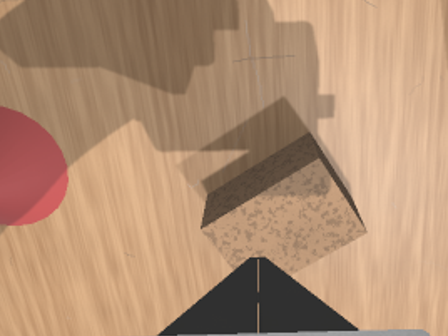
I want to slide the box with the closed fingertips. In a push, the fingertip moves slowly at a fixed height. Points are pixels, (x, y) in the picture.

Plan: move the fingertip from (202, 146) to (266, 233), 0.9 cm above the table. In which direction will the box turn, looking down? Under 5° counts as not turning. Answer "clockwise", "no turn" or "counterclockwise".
counterclockwise
